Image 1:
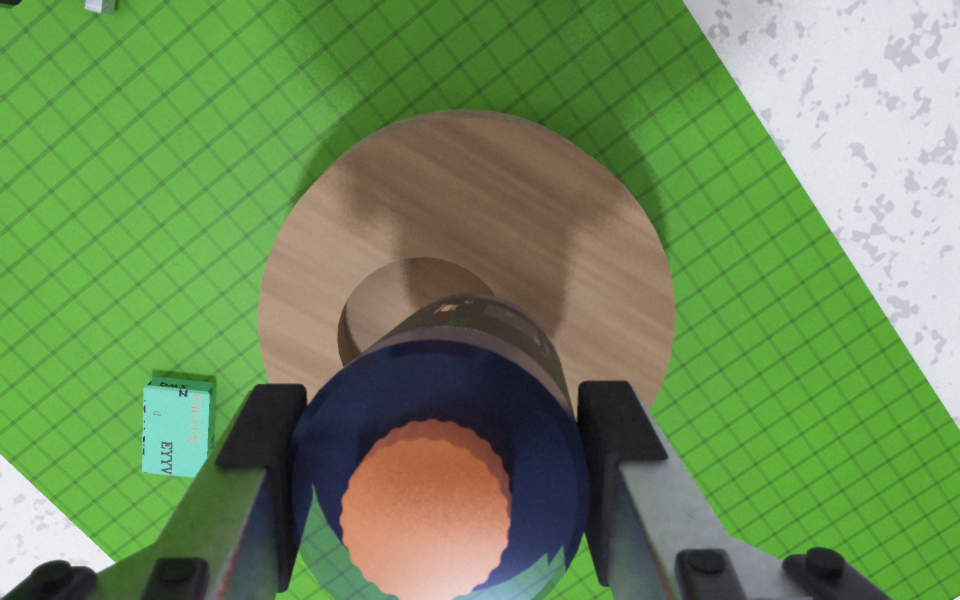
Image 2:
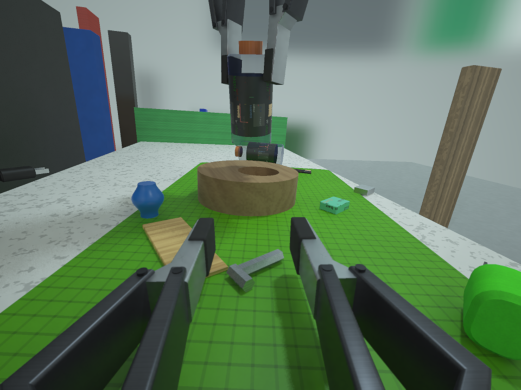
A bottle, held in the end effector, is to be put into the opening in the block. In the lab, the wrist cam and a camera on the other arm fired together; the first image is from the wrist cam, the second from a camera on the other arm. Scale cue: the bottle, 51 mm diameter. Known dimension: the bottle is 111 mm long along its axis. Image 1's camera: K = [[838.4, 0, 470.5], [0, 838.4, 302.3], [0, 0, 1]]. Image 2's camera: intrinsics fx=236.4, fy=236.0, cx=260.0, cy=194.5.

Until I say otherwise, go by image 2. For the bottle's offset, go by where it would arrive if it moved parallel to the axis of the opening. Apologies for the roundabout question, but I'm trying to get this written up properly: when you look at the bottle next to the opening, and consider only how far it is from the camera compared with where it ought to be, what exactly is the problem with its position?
It's too far from the camera
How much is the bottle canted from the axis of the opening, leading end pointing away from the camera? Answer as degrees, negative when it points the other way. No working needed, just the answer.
+12.8
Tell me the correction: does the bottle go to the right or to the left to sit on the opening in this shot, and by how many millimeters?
To the right, 11.1 millimeters
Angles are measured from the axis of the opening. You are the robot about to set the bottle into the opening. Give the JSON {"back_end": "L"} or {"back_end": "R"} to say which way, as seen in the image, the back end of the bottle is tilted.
{"back_end": "L"}
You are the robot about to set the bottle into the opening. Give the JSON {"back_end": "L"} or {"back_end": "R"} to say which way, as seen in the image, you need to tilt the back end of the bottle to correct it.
{"back_end": "R"}
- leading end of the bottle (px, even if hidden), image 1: [471, 383]
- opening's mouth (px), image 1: [423, 340]
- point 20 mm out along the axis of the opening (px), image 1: [421, 362]
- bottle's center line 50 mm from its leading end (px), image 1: [457, 425]
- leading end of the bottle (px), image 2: [251, 142]
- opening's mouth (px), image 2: [258, 170]
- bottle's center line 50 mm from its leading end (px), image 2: [251, 101]
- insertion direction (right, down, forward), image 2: [-0.06, 0.95, 0.31]
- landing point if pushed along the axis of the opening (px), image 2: [250, 168]
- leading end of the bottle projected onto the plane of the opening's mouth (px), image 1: [468, 340]
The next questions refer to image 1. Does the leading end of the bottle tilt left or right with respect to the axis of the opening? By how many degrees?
right, 5.6°
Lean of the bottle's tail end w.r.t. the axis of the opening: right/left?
left
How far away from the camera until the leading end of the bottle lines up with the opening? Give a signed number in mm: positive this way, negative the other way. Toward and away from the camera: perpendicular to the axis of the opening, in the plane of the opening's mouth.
-0.4
